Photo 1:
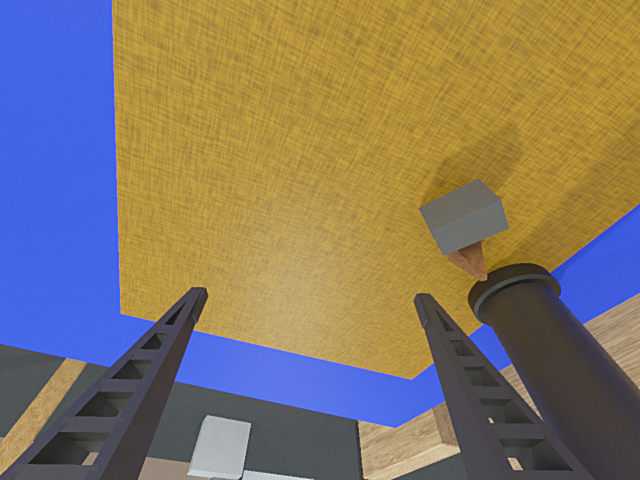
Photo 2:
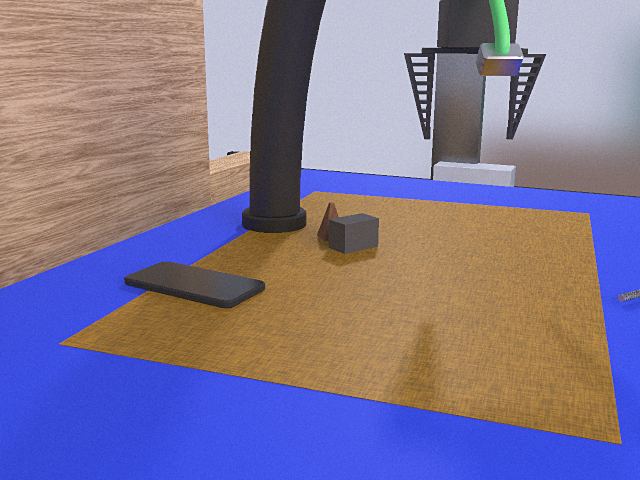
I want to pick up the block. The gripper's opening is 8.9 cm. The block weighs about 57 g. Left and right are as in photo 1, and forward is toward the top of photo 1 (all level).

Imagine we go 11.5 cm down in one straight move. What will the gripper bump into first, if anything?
Nothing
